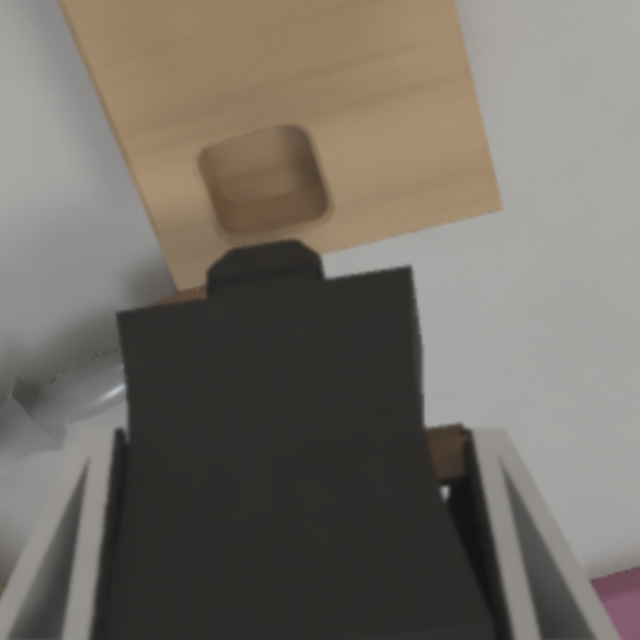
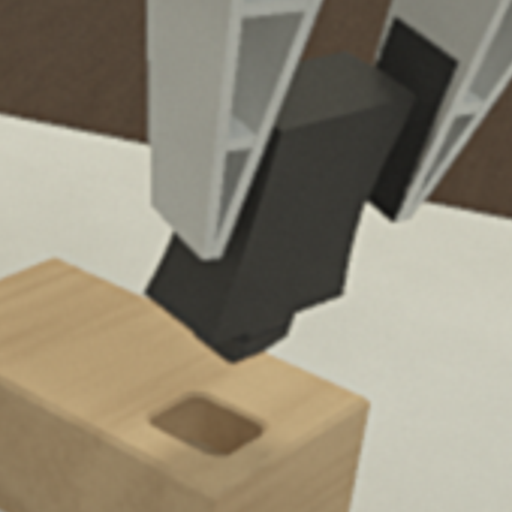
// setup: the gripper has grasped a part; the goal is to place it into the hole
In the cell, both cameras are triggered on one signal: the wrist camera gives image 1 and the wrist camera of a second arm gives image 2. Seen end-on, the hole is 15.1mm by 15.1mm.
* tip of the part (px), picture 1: (268, 270)
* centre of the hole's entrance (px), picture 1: (263, 186)
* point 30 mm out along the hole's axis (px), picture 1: (266, 337)
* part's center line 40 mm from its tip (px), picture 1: (294, 608)
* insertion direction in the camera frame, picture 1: [0.00, -0.44, 0.90]
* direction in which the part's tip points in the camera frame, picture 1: [-0.04, -0.59, 0.81]
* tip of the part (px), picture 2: (228, 342)
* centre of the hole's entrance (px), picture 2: (207, 422)
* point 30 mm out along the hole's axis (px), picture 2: (231, 260)
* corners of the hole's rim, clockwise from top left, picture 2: (143, 418), (197, 389), (271, 425), (218, 457)
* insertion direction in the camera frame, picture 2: [-0.05, 0.92, 0.39]
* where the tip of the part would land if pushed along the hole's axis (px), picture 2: (215, 426)
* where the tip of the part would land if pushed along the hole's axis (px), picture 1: (267, 197)

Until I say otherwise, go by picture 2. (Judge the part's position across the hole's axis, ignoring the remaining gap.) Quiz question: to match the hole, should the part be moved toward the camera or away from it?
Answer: Away from it

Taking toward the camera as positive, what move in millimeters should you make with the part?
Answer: -1 mm

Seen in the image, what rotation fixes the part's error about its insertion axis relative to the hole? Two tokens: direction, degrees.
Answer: anticlockwise 6

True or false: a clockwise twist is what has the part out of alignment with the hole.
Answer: True

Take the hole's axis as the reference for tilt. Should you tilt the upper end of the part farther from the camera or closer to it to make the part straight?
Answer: farther

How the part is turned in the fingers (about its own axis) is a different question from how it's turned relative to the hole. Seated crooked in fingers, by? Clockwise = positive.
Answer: -10°

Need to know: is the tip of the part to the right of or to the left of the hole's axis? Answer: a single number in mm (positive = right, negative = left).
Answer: 1

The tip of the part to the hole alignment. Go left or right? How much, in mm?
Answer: left, 1 mm

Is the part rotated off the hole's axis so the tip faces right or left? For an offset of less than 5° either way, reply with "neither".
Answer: left

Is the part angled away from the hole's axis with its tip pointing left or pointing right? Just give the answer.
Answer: left
